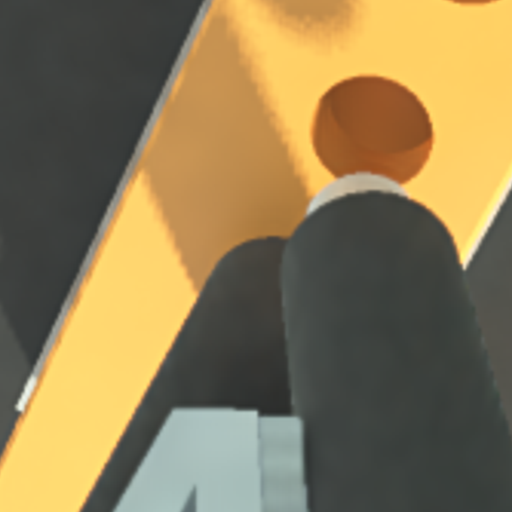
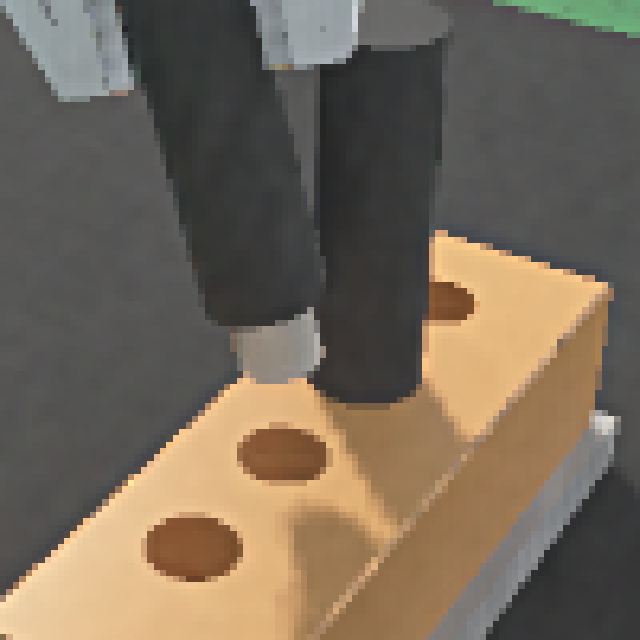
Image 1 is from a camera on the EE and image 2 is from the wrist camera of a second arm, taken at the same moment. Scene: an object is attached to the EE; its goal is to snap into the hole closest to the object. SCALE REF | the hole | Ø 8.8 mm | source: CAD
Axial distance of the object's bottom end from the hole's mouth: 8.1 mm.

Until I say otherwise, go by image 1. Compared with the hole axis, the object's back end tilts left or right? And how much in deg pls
Right, 13 degrees
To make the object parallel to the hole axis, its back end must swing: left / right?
Left
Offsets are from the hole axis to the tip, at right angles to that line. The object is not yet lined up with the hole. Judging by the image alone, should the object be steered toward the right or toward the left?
Toward the left
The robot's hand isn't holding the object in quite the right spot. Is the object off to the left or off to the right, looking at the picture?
It's off to the right.
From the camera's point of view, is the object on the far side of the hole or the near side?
The far side
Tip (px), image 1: (361, 223)
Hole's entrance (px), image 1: (371, 133)
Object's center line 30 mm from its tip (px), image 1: (405, 461)
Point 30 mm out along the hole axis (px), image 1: (286, 322)
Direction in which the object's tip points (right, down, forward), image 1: [0.01, -0.38, 0.93]
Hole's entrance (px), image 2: (283, 454)
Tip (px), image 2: (282, 362)
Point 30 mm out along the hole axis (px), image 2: (294, 173)
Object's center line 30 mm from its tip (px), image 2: (208, 71)
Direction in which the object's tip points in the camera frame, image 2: [0.26, 0.87, 0.42]
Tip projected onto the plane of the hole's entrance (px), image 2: (279, 432)
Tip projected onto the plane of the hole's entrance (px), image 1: (380, 177)
